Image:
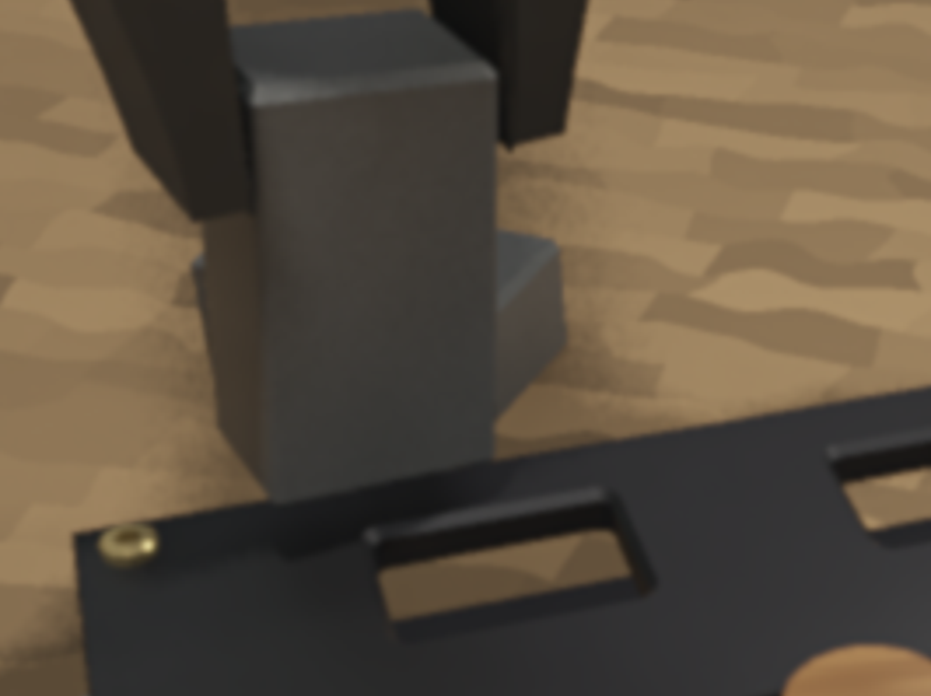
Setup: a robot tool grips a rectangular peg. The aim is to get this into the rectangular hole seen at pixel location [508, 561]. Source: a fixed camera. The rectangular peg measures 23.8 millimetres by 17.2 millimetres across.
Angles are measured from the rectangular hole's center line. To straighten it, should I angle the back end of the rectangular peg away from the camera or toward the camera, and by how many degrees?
Toward the camera, 2 degrees
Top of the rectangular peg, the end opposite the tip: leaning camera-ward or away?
Away
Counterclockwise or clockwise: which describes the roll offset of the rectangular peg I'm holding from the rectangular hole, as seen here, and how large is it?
Counterclockwise, 13°.
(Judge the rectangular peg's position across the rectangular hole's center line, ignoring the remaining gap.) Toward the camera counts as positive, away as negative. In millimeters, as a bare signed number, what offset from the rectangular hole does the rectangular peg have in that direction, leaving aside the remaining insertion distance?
-15
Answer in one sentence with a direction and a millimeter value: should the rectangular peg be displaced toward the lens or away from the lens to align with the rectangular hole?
It should be displaced 15 mm toward the lens.
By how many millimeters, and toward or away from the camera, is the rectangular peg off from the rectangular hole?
15 mm away from the camera.
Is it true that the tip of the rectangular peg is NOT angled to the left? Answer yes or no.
no
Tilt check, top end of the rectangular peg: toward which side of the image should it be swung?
Left
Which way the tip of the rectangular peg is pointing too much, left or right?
It points too much to the left.
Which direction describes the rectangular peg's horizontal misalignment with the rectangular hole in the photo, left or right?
Left
